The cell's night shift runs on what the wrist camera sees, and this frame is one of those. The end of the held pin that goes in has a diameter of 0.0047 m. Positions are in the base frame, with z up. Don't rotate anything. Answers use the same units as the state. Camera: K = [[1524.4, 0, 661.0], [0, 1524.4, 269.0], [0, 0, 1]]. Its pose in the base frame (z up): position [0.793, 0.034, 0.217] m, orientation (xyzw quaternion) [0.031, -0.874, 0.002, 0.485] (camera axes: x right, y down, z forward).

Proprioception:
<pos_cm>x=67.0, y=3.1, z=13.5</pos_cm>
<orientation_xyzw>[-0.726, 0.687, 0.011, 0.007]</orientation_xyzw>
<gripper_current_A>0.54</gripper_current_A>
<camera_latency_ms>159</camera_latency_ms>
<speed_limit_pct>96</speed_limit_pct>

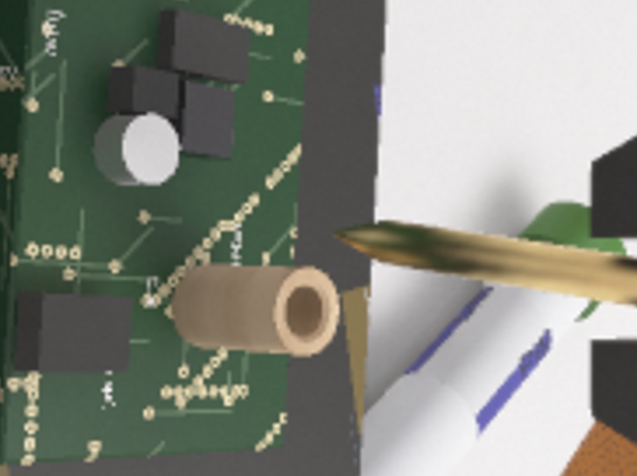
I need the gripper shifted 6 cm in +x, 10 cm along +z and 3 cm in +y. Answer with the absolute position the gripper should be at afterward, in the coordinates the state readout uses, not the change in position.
x=73.0, y=6.1, z=23.5

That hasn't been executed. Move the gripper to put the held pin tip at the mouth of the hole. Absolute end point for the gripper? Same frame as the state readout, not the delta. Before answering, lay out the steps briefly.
Now at x=67.0, y=3.1, z=13.5
Move by x=0.1, y=0.8, z=-0.2
x: 67.0 + 0.1 = 67.1
y: 3.1 + 0.8 = 3.9
z: 13.5 - 0.2 = 13.3
Final answer: x=67.1, y=3.9, z=13.3
